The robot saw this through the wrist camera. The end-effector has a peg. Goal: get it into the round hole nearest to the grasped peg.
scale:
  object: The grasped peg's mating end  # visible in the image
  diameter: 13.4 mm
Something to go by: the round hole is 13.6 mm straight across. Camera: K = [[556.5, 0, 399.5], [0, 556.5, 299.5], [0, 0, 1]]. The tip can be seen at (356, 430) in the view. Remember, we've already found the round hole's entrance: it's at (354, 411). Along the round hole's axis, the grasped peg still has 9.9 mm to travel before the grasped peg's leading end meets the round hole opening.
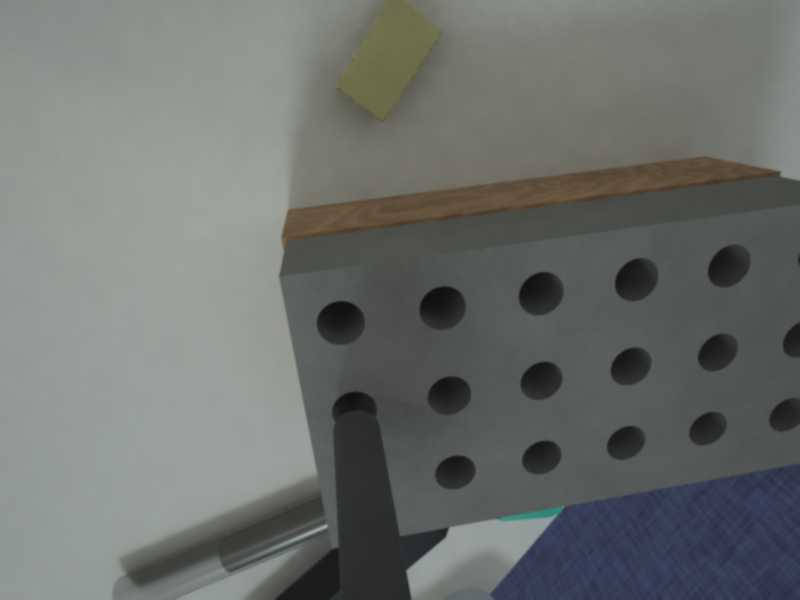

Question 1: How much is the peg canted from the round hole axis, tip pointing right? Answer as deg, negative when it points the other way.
0
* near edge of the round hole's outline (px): (352, 391)
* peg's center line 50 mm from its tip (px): (373, 573)
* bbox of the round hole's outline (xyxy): [331, 391, 377, 430]
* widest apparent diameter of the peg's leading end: 47 px
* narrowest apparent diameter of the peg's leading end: 39 px
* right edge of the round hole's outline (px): (376, 408)
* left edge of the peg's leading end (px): (333, 433)
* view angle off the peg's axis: 35°
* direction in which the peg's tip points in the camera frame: [-0.14, -0.36, 0.92]
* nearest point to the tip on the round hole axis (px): (356, 430)
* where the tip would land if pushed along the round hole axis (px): (354, 411)
